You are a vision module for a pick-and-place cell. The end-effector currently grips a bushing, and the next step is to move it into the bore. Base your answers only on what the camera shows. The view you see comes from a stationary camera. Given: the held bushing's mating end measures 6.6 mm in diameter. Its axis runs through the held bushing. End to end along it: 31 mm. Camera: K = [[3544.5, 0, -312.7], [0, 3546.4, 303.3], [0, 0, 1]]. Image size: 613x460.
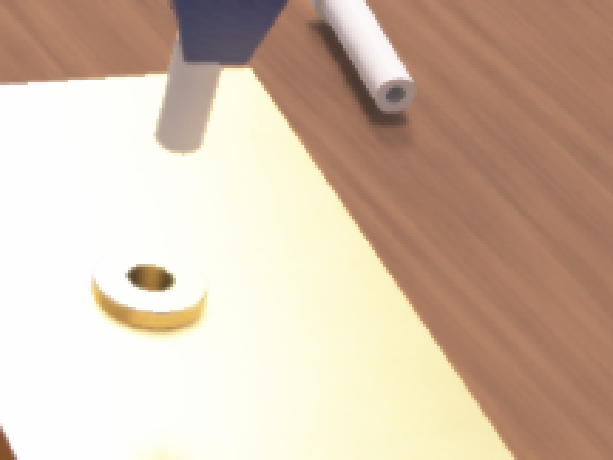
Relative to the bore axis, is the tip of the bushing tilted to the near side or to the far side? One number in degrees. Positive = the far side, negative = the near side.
10

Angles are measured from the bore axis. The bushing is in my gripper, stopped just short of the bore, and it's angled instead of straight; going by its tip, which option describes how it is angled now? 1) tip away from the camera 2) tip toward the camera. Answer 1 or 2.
1

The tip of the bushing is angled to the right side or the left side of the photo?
It is angled to the left side.

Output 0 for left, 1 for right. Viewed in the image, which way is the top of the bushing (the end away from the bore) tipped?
1

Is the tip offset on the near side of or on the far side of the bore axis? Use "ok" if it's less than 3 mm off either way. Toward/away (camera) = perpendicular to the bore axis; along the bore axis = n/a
ok

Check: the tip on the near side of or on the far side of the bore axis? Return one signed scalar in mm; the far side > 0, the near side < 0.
-2.3

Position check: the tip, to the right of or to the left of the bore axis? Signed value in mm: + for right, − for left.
0.5
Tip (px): (178, 138)
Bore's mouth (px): (150, 278)
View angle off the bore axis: 56 degrees
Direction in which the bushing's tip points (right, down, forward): [-0.08, 0.70, 0.71]
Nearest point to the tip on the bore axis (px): (176, 128)
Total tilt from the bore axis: 10 degrees
